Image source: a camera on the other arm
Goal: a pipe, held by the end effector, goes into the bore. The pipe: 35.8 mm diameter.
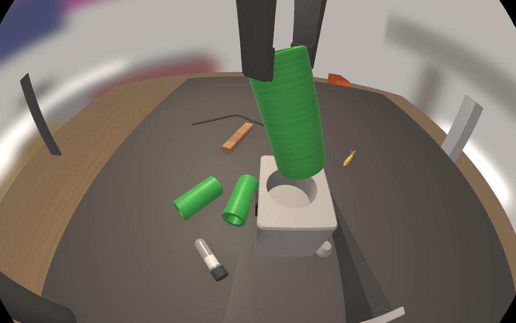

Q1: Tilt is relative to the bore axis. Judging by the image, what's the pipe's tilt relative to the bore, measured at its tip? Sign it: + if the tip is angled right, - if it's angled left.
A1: 20.3°

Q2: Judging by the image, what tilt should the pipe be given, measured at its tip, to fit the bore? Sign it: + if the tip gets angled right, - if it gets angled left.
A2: -20.3°

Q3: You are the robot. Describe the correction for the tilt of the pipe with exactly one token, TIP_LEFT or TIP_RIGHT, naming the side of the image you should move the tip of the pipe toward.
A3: TIP_LEFT

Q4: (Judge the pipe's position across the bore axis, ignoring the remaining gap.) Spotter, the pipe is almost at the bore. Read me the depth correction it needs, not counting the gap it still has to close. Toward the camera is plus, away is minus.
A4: +5.9 mm

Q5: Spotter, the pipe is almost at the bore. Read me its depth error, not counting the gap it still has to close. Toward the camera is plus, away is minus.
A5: -5.9 mm

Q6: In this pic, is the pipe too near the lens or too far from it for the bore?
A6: Too far

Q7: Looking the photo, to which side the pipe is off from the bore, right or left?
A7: Right

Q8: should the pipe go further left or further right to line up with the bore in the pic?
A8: further left

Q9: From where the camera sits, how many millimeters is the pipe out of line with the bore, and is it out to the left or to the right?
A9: 1.9 mm, to the right
